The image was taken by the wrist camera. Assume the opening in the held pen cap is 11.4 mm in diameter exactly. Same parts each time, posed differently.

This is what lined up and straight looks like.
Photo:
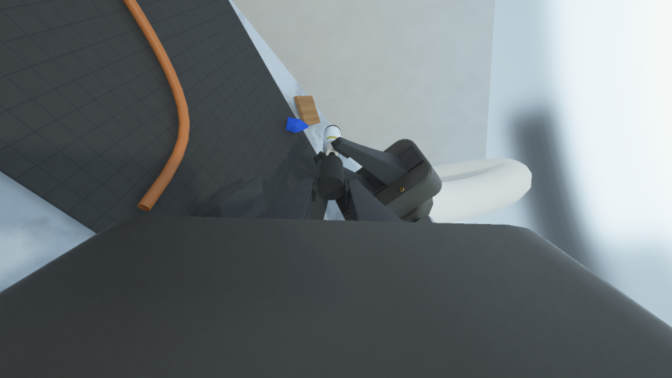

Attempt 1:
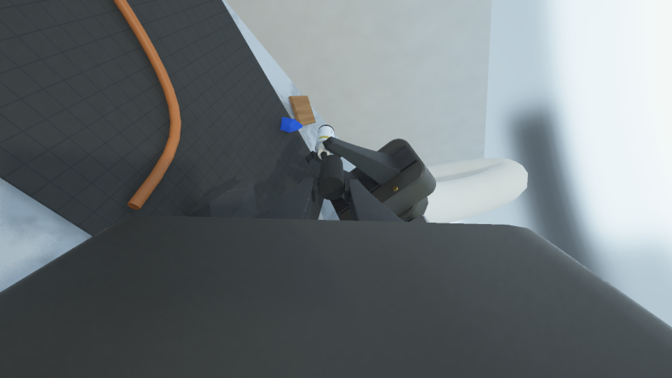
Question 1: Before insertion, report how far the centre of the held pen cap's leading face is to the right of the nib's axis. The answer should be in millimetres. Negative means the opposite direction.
6.1
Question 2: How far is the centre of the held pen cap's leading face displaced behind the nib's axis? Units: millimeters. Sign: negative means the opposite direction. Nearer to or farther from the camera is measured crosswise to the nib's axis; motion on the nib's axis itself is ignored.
-0.6
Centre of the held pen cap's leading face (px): (331, 164)
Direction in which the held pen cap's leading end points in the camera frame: [-0.01, -0.49, 0.87]

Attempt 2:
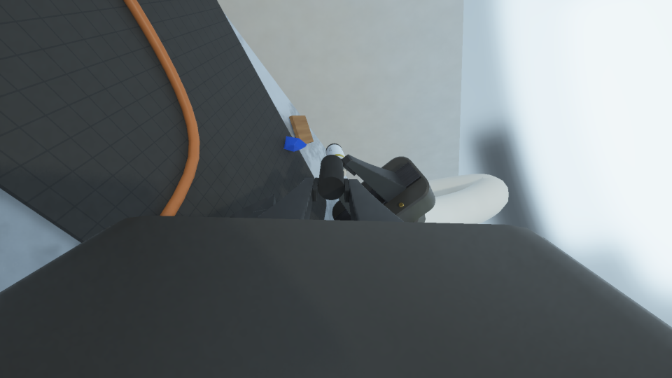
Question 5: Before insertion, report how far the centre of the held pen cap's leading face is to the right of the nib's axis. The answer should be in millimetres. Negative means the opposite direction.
-4.5
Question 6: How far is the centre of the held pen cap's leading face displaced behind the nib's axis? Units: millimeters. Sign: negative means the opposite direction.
-12.3
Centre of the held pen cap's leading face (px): (331, 164)
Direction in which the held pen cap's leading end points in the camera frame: [-0.01, -0.49, 0.87]

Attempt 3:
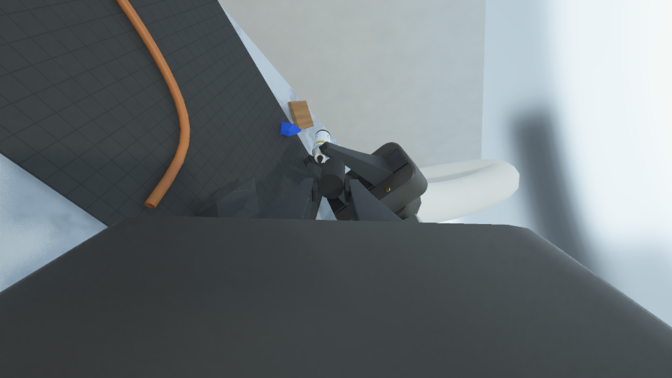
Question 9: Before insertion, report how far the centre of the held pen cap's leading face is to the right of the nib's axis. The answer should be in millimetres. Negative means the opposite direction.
10.9
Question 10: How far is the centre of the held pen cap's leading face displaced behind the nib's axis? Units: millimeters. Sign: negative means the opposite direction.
-7.5
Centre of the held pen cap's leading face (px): (334, 168)
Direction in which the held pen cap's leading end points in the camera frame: [0.05, -0.39, 0.92]

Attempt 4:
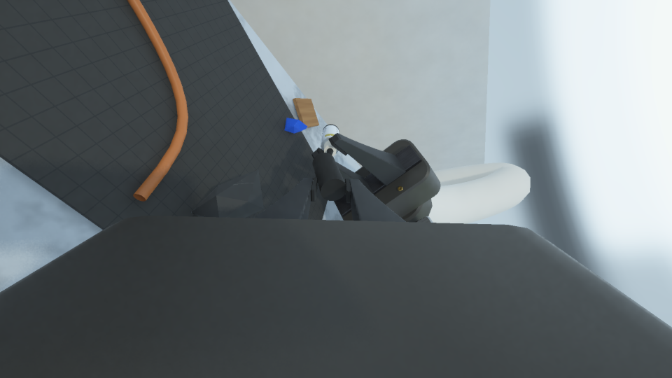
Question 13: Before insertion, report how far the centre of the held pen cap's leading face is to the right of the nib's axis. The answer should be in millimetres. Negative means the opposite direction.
-3.9
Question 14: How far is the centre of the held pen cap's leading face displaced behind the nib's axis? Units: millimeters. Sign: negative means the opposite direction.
1.2
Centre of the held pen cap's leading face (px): (323, 162)
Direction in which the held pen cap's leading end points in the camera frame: [-0.21, -0.56, 0.80]

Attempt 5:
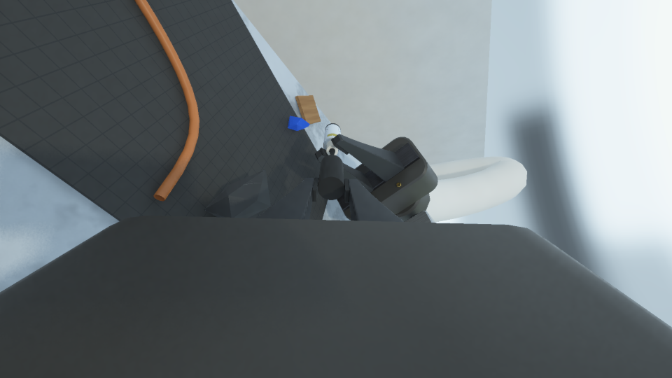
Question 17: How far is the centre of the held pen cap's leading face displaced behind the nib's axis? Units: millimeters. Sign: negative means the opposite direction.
-1.7
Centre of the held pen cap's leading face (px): (331, 164)
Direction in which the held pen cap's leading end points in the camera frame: [-0.01, -0.49, 0.87]

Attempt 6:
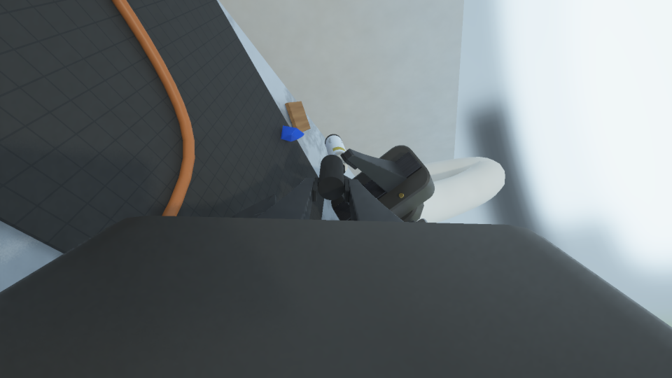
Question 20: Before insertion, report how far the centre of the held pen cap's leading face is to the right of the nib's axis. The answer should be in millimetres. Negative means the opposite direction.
-6.1
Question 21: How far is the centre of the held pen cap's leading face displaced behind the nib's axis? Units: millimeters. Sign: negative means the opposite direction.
-8.0
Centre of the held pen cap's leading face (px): (331, 164)
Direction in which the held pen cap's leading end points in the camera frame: [-0.01, -0.49, 0.87]

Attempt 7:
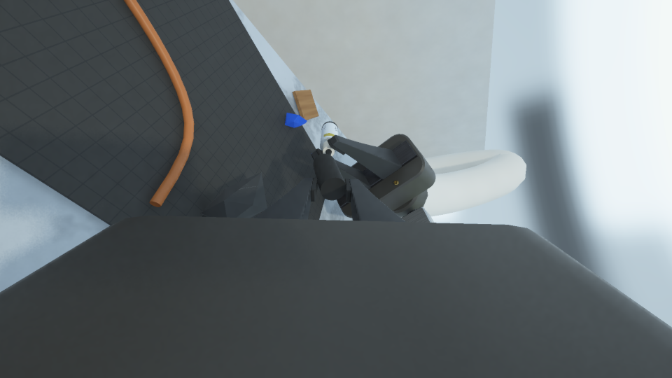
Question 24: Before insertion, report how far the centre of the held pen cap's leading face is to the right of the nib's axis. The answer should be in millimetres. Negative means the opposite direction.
-2.7
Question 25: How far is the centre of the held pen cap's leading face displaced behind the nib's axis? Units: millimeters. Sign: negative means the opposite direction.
-4.1
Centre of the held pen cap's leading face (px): (324, 163)
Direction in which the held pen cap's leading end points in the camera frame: [-0.20, -0.51, 0.83]
